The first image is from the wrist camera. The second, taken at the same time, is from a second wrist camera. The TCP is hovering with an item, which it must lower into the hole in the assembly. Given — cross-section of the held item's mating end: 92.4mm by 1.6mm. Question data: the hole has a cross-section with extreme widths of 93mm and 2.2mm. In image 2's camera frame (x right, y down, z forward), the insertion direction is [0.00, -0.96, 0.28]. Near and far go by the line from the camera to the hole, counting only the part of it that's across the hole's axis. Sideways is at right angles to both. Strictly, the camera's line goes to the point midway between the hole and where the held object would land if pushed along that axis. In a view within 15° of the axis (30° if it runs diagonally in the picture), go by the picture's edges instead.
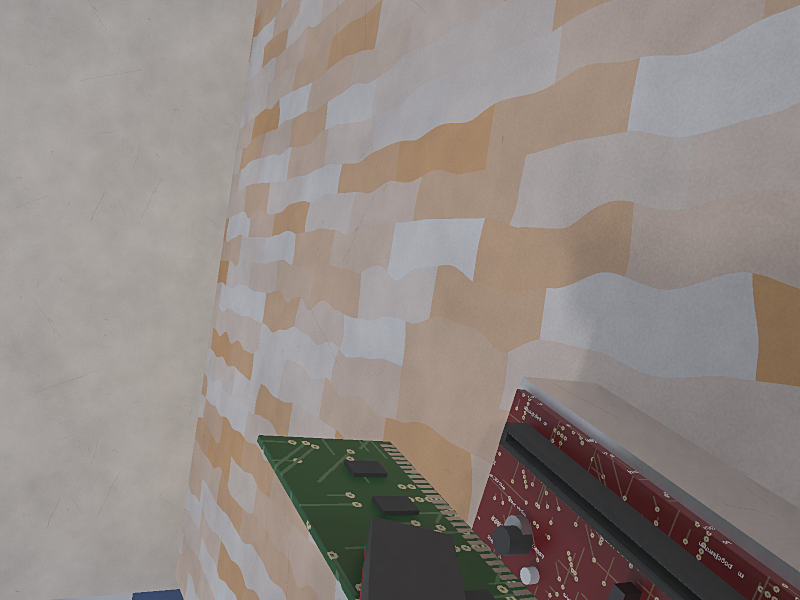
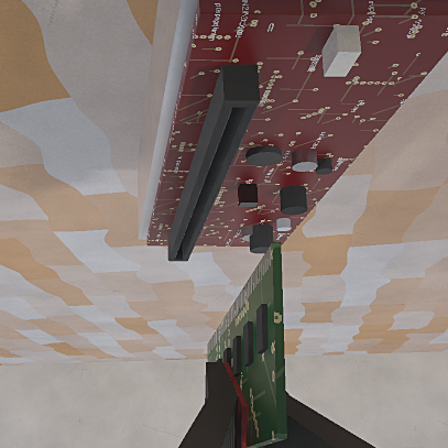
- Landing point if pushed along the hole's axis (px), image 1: (582,558)
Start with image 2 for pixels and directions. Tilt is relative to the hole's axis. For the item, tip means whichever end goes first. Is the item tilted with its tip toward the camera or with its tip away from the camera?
It's tilted 3° with its tip away from the camera.
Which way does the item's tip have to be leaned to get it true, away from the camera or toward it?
Toward
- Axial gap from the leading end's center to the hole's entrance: 0.0201 m
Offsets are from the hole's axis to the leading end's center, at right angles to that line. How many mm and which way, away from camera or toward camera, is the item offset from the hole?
15.6 mm away from the camera.
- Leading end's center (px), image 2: (234,305)
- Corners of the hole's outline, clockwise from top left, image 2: (231,113), (244,113), (183,258), (175,258)
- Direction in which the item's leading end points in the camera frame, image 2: [0.04, -0.95, 0.32]
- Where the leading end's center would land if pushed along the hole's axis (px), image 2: (231,225)
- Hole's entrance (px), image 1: (652,565)
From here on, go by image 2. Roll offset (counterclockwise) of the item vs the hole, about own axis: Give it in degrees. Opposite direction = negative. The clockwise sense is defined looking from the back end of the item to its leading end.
1
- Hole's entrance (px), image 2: (201,205)
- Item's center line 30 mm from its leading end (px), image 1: (359,575)
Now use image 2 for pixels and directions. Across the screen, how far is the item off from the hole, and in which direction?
6.8 mm to the right
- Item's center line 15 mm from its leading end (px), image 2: (235,368)
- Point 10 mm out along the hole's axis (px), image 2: (202,247)
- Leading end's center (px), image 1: (502,565)
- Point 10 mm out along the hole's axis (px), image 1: (612,569)
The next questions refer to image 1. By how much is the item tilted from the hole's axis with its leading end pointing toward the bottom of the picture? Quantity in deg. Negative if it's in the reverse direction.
0
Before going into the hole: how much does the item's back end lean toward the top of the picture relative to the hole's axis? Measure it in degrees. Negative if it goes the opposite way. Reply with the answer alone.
0
